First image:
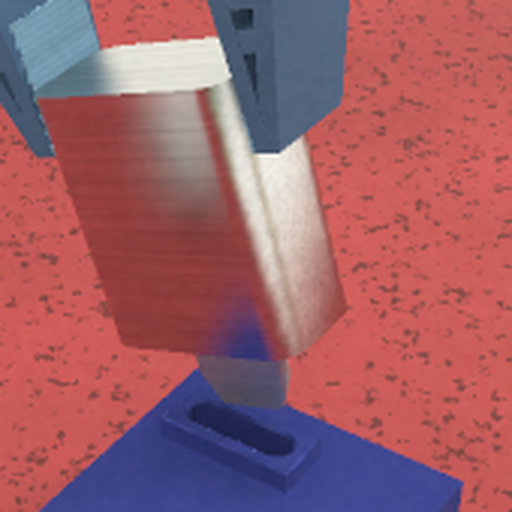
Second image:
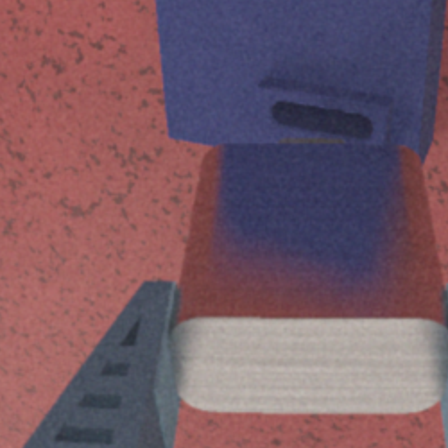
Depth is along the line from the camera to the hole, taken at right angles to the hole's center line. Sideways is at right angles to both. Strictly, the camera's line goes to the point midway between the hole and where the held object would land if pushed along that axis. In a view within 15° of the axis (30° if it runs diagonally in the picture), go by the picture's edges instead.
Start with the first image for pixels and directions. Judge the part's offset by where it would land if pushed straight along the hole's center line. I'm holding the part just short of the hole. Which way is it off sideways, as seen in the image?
Right.

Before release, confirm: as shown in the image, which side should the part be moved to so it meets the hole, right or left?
Left

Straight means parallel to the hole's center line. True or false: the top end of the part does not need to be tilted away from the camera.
True

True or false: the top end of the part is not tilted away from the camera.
False

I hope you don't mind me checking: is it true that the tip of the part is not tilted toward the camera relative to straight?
No

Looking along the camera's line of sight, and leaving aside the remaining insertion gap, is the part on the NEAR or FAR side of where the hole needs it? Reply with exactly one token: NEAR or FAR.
FAR

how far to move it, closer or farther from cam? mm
closer, 2.1 mm

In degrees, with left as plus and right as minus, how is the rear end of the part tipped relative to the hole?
+15.2°

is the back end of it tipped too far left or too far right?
left
